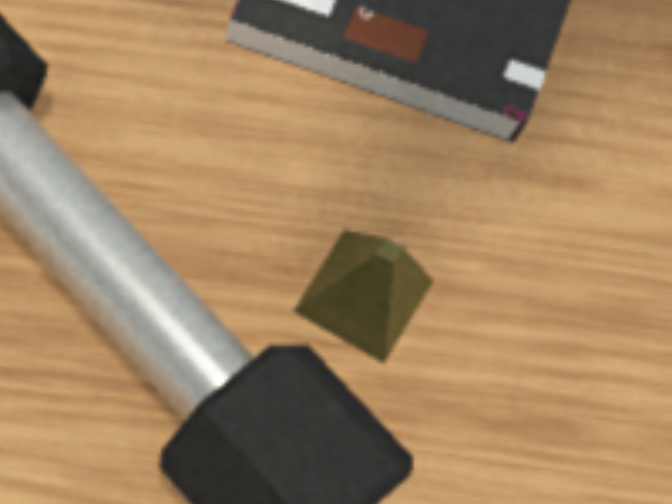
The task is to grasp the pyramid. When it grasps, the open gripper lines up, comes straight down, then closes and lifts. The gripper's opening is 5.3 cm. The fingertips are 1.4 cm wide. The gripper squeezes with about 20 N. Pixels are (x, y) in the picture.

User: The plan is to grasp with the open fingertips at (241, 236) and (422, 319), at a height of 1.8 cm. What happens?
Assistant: It's held firmly, and lifts cleanly.
